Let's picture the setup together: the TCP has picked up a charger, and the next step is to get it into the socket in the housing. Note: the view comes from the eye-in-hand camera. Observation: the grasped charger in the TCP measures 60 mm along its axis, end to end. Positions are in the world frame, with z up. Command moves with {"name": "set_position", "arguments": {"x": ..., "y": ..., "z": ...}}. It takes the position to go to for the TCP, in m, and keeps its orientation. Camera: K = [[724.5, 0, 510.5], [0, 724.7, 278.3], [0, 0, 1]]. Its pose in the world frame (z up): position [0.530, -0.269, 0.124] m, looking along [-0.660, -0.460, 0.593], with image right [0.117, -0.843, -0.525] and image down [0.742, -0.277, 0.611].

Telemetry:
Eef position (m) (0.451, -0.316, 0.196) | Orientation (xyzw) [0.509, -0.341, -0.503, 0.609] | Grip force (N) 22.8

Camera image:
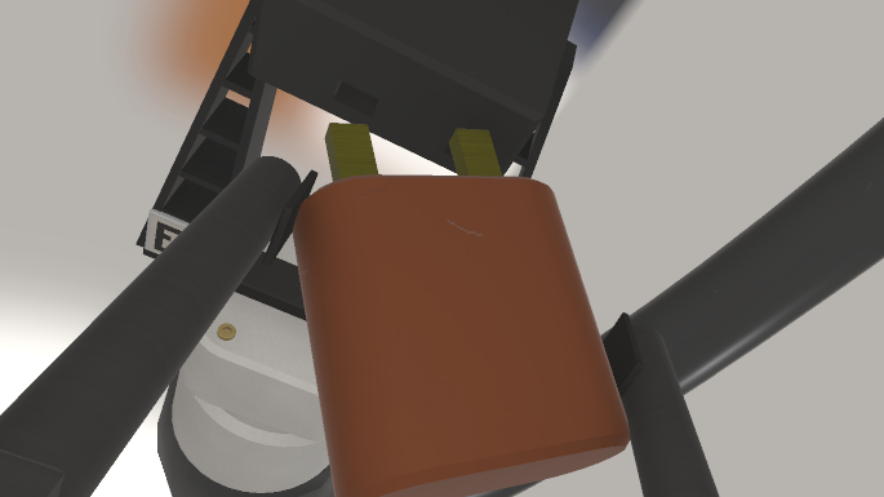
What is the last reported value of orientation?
[0.509, -0.341, -0.503, 0.609]

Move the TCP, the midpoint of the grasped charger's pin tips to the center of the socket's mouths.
{"name": "set_position", "arguments": {"x": 0.443, "y": -0.319, "z": 0.200}}
